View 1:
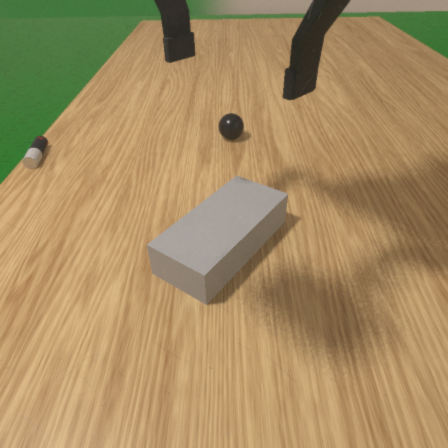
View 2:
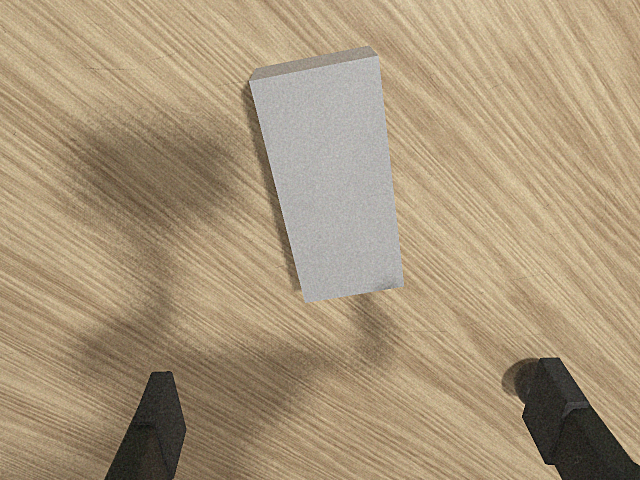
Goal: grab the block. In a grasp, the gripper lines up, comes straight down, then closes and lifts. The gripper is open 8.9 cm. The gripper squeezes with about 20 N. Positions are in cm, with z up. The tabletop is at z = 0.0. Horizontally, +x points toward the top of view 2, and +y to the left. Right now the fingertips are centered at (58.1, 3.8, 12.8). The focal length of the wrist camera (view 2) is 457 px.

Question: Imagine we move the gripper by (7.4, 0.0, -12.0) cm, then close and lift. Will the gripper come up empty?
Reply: Yes

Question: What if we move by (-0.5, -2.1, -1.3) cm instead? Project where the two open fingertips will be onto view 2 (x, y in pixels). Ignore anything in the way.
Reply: (269, 375) and (578, 364)

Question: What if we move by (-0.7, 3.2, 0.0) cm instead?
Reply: (60, 422) and (403, 409)

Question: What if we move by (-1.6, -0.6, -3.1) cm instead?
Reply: (228, 358) and (497, 349)

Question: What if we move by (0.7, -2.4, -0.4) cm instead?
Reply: (275, 365) and (619, 353)

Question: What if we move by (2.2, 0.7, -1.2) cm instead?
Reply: (149, 303) and (499, 291)

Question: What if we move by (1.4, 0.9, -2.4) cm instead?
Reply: (159, 301) and (472, 290)
